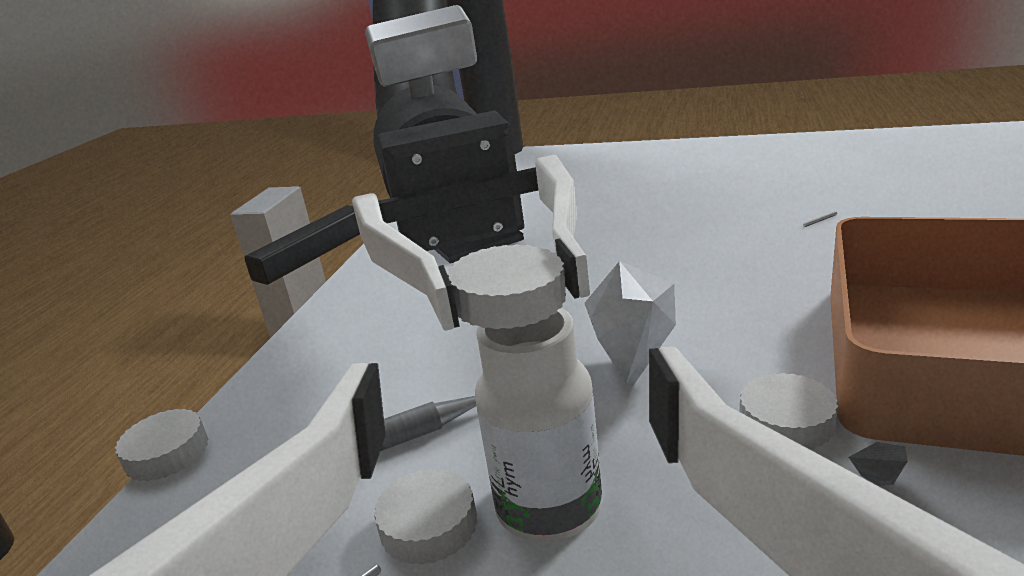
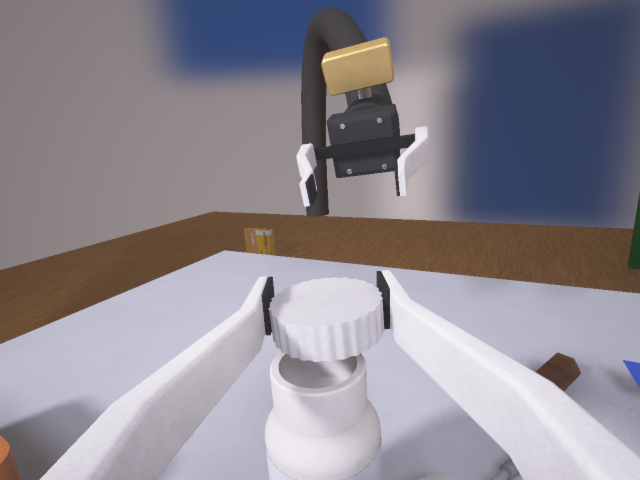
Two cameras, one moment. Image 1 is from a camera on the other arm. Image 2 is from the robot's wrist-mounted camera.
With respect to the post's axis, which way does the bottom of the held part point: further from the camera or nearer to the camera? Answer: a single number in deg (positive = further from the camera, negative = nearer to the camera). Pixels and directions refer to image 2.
0

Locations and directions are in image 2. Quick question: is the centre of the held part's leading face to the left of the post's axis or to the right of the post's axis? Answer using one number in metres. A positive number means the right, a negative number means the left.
0.005

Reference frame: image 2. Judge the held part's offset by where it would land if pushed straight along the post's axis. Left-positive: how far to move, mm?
5 mm

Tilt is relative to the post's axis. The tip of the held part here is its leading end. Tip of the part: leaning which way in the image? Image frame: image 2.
Right
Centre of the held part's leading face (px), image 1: (508, 300)
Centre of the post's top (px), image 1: (524, 324)
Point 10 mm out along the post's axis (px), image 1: (521, 302)
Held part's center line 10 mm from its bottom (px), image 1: (506, 276)
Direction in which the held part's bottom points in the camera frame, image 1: [0.09, 0.89, 0.45]
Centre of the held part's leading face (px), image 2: (328, 329)
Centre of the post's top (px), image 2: (317, 362)
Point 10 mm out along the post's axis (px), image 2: (316, 340)
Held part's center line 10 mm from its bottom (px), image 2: (325, 306)
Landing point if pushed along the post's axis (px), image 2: (330, 359)
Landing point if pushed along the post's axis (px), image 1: (512, 330)
